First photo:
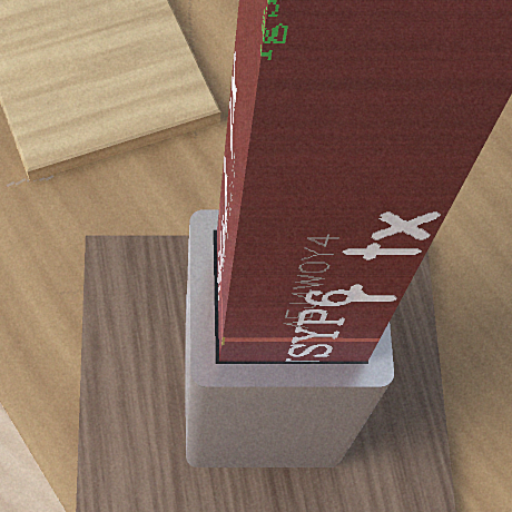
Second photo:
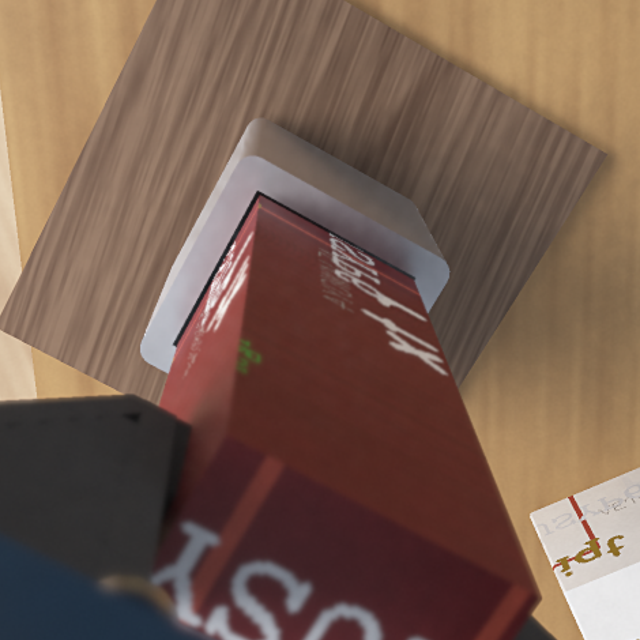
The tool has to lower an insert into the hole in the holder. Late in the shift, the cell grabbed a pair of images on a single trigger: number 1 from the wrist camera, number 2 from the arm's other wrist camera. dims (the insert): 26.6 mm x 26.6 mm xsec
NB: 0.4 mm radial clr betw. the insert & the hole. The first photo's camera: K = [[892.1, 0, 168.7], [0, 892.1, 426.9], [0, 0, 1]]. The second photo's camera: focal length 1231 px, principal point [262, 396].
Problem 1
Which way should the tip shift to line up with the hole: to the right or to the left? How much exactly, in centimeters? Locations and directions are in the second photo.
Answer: 0.0 cm
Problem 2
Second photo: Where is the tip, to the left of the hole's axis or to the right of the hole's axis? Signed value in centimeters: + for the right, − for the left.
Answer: 0.0
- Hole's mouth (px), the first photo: [288, 295]
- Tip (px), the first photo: [290, 294]
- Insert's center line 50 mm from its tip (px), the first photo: [339, 116]
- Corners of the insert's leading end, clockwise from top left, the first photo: [216, 231], [357, 231], [368, 361], [219, 361]
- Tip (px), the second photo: [294, 313]
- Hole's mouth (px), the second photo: [292, 311]
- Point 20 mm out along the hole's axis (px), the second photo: [292, 349]
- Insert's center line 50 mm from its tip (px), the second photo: [295, 426]
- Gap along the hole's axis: 0.0 cm
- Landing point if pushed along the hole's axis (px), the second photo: [294, 312]
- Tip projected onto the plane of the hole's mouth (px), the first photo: [290, 295]
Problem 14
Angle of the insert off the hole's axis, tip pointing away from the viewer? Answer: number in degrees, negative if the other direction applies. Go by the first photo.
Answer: 0.0
